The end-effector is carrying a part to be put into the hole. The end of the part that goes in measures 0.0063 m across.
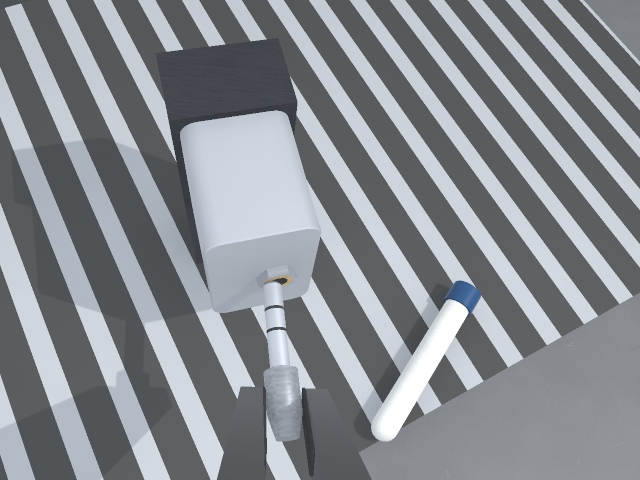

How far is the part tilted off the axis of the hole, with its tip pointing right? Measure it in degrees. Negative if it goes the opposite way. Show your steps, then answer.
Tip at x=271, y=284
50 mm back along its center line: x=287, y=436
If it were straight, that would be at x=308, y=434
The difference has a component of 20.6 px left
At about 3.35 px/mm, that's 20.6 / 3.35 = 6.1 mm
Its tail end leans asin(6.1 / 50) = 7° that way, so its tip points right
=> 7

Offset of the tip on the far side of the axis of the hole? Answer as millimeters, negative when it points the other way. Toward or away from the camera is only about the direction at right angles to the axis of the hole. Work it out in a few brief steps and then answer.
Tip at x=271, y=284, hole at x=278, y=282
Gap along the axis ≈ 0.5 mm
Pushed straight in, it lands at x=271, y=282
Its miss has a component of 1.0 px closer to the camera
Scale that way ≈ 1.07 px/mm
Offset = 1.0 / 1.07 = 0.9 mm
=> -0.9

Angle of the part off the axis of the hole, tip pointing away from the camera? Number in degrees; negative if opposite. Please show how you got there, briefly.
If it were straight, the part would be seen about 69° from end-on
It's seen about 65° from end-on
Its tail end leans 69 - 65 = 4° closer to the camera, so its tip points farther from the camera
=> 4

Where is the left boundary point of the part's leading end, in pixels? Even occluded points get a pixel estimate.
x=265, y=284

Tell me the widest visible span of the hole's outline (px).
20

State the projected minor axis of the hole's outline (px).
7

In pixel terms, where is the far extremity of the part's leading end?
x=272, y=286

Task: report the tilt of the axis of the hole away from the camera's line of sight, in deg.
69

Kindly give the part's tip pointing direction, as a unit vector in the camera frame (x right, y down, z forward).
[-0.13, -0.87, 0.47]

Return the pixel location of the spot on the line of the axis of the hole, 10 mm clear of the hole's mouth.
x=284, y=309

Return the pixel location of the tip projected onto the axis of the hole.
x=278, y=283
